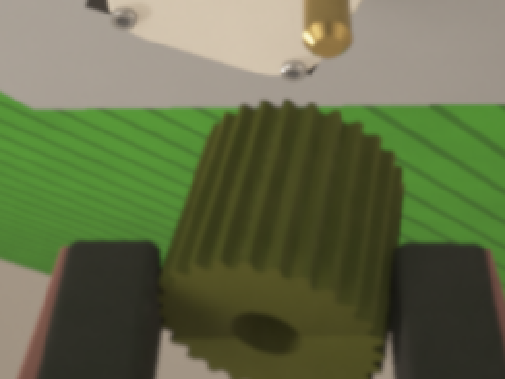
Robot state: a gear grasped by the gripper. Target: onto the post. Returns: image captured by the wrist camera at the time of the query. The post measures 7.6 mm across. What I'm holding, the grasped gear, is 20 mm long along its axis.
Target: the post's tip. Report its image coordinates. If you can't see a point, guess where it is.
[328, 47]
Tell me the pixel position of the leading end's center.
[303, 168]
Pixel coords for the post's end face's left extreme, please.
[312, 47]
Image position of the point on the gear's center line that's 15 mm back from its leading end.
[276, 287]
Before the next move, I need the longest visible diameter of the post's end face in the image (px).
32 px
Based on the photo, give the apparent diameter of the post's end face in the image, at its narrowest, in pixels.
23 px
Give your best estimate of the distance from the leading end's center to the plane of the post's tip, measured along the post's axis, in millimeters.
20.3 mm
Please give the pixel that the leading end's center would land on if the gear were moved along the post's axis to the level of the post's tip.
[302, 45]
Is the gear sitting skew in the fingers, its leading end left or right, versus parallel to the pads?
Right
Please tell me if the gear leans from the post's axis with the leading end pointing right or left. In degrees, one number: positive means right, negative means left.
12
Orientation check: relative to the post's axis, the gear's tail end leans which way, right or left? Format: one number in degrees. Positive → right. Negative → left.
-12
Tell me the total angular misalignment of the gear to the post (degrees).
12°
